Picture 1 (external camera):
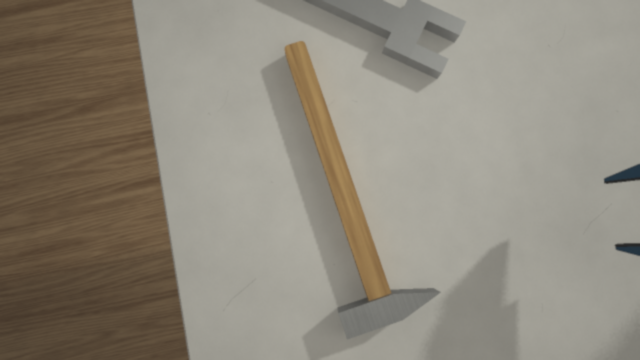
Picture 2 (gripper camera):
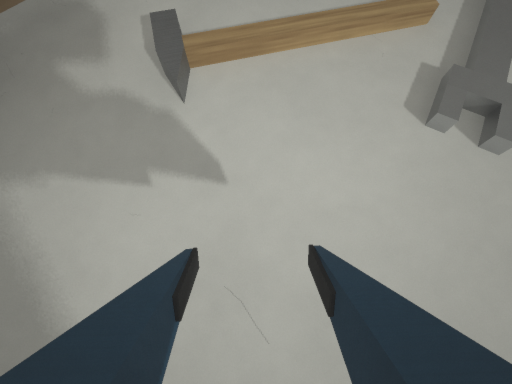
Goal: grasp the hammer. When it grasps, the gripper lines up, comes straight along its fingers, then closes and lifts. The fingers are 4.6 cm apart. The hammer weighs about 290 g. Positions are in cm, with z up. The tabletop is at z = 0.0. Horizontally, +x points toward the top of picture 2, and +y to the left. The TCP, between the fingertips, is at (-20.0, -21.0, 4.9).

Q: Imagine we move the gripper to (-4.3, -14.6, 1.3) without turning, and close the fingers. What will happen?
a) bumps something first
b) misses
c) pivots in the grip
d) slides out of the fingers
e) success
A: e
